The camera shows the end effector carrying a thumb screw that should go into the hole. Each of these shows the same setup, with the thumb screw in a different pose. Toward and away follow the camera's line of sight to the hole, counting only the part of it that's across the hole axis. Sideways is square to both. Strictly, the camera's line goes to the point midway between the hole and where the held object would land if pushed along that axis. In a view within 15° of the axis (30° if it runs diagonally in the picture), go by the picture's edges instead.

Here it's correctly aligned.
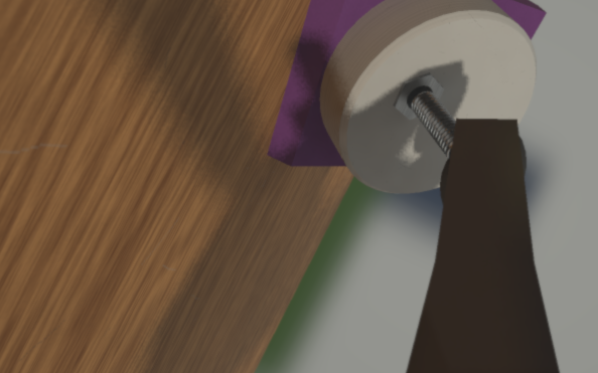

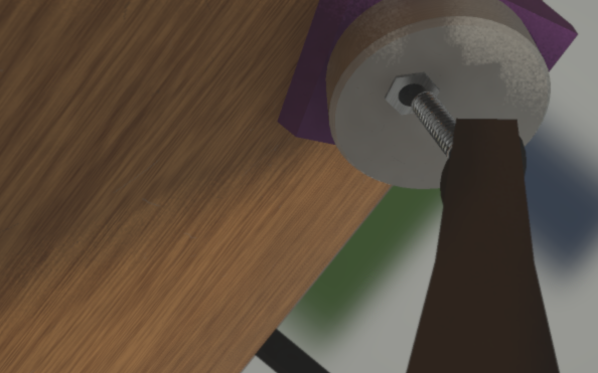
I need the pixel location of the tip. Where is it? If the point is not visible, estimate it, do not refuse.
[423, 102]
